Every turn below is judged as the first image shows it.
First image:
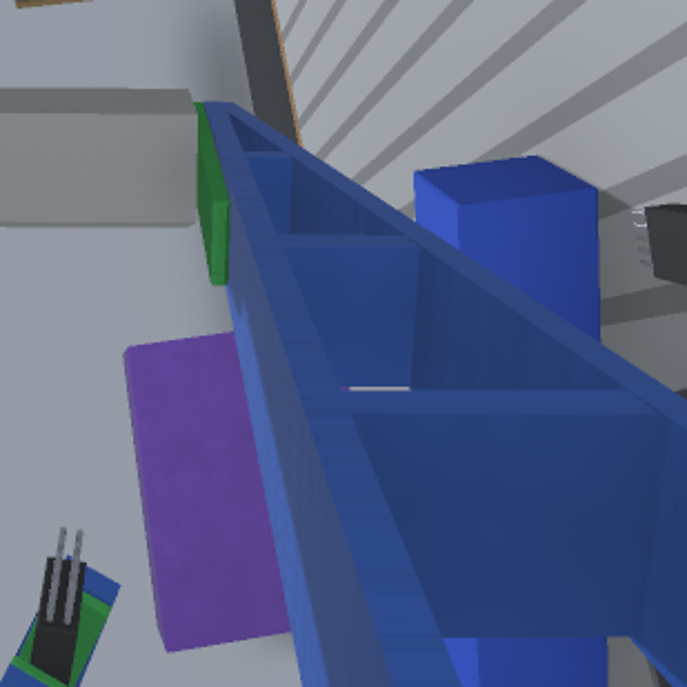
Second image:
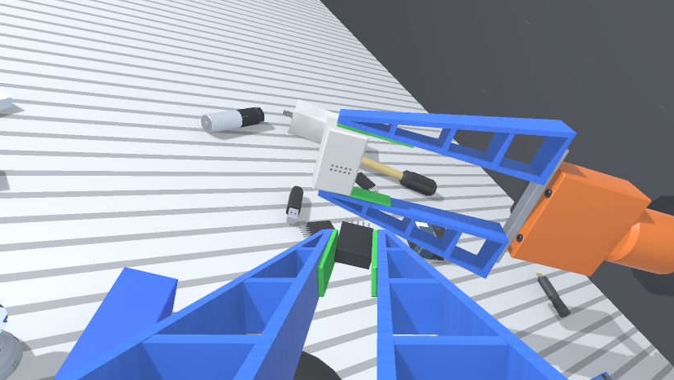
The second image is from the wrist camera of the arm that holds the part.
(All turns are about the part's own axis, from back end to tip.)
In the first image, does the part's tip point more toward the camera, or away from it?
Toward

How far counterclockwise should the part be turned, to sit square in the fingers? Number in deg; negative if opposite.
-15

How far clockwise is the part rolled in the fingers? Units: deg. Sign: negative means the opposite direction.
-15
